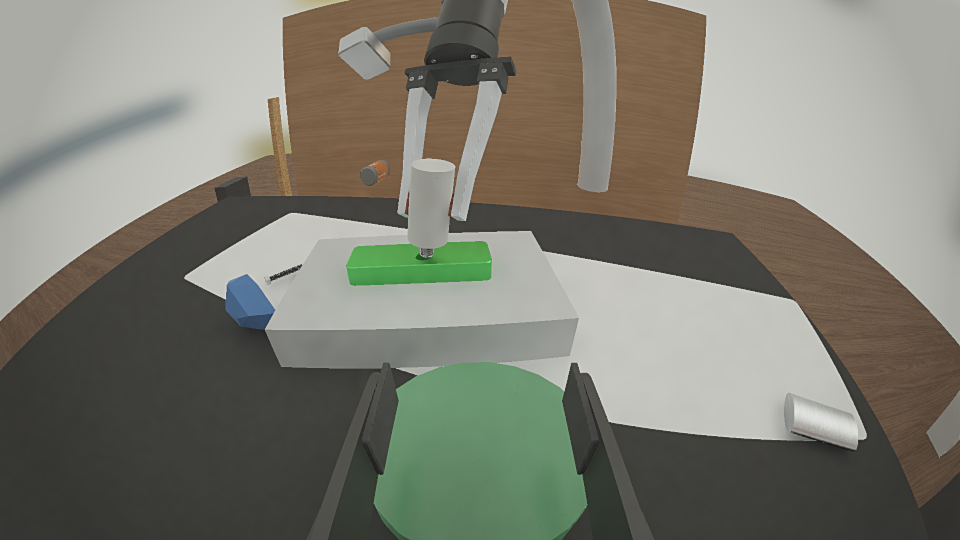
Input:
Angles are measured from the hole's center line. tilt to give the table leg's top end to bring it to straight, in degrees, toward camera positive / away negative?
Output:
-4.5°

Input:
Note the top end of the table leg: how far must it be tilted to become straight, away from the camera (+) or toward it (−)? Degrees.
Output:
4.5°

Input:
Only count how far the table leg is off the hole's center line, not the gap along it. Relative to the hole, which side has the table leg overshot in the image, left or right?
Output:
Right

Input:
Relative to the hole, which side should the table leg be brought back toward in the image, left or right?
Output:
Left

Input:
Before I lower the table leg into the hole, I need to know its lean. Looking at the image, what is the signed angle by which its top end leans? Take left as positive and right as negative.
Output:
-6.1°

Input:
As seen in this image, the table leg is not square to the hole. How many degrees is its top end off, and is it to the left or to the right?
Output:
6.1 degrees, to the right

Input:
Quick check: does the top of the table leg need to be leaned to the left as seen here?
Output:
Yes.
